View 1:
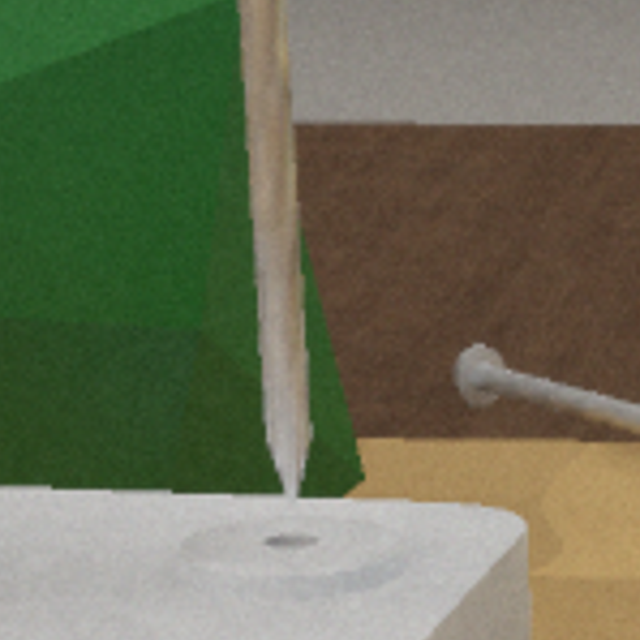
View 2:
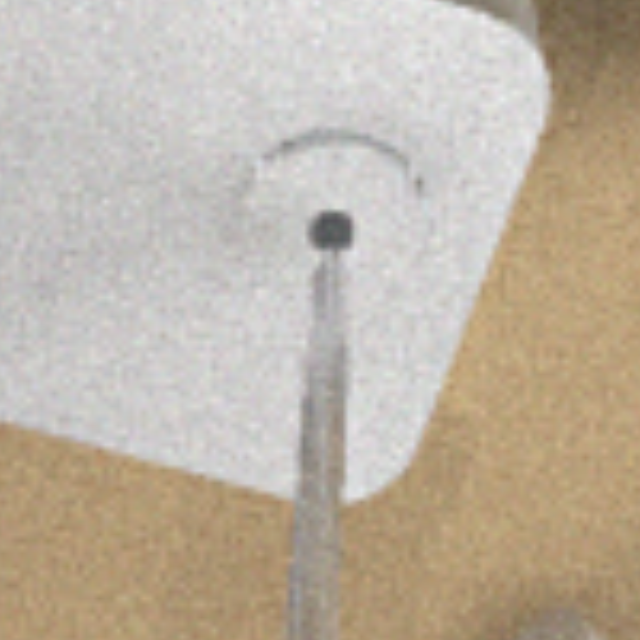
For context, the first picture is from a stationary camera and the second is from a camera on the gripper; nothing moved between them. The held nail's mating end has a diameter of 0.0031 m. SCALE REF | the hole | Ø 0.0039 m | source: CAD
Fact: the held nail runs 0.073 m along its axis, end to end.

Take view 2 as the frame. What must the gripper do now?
It's lined up and straight, so slide it straight in.
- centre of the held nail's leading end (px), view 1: x=292, y=504
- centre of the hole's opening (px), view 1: x=291, y=541
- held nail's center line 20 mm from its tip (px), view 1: x=274, y=204
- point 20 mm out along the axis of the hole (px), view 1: x=273, y=244
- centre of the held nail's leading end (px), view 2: x=333, y=248
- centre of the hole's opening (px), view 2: x=331, y=232
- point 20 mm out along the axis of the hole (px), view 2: x=323, y=367
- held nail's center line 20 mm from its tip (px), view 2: x=325, y=389
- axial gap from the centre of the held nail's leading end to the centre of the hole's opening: 2.6 mm
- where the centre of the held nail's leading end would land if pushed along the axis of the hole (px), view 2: x=334, y=233
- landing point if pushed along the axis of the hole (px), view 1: x=294, y=541
